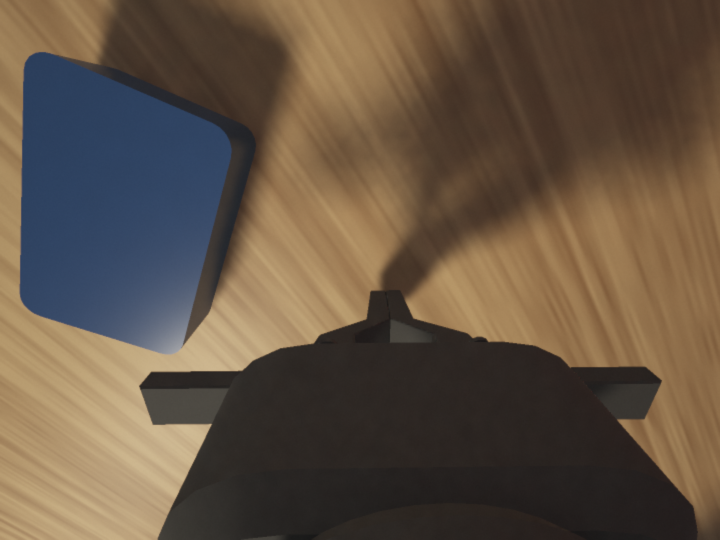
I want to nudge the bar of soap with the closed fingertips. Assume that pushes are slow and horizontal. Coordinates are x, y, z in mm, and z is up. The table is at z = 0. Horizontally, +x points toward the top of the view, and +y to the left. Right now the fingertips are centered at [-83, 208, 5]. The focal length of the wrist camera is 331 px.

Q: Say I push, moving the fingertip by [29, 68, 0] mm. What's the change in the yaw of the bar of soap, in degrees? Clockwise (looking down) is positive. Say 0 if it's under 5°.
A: 0

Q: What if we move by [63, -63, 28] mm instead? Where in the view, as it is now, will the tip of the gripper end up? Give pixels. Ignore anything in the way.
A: [681, 120]

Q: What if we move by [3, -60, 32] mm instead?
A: [602, 349]

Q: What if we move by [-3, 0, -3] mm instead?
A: [384, 307]
